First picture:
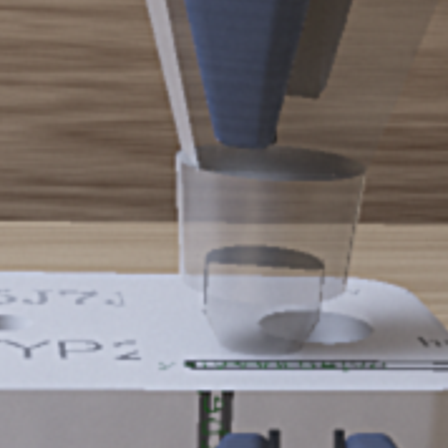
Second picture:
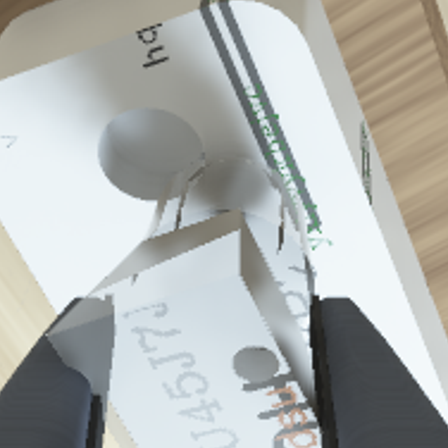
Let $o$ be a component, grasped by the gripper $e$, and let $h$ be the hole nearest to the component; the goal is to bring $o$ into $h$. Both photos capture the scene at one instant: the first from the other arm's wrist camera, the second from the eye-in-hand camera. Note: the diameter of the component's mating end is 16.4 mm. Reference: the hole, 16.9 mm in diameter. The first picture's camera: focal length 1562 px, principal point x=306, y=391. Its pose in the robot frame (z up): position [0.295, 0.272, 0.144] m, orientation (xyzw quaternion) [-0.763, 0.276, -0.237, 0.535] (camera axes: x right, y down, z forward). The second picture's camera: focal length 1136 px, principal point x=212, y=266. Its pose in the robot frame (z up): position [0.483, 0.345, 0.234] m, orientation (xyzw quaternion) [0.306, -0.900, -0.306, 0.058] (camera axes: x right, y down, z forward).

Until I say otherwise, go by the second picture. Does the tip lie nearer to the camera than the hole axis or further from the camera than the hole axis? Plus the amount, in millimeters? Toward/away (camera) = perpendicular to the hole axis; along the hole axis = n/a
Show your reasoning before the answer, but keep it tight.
The second picture: tip at x=234, y=190, hole at x=151, y=156
The first picture: tip at x=259, y=342, hole at x=316, y=326
Let g be the gap along the axis, d the offset away from the second picture's camera, and s the offset to the right in the second picture
s ≈ 13.8 mm
In the second picture it looks 2.1 mm out along the axis: 0.52 g + 0.85 d - 0.06 s = 2.1
In the first picture it looks -2.9 mm out along the axis: 0.96 g + 0.09 d - 0.26 s = -2.9
Solving: g = 0.4 mm, d = 3.2 mm
=> 3.2 mm further
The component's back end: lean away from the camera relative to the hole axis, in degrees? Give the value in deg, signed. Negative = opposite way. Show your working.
If it were straight, the component would be seen about 32° from end-on
It's seen about 32° from end-on
Its back end leans 32 - 32 = 0°
=> 0
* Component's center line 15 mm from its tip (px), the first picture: x=266, y=237
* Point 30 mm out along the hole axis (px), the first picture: x=330, y=121
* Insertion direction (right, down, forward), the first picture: [-0.07, 0.95, 0.31]
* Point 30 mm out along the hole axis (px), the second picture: x=122, y=268
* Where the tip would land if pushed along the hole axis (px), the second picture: x=234, y=189
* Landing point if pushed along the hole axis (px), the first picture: x=259, y=345
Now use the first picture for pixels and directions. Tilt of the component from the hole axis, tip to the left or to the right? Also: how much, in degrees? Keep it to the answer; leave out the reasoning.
0°
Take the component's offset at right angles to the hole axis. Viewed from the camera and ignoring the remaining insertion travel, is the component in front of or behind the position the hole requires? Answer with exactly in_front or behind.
in_front
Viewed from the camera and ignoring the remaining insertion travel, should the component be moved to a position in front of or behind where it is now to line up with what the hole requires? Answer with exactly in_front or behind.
behind
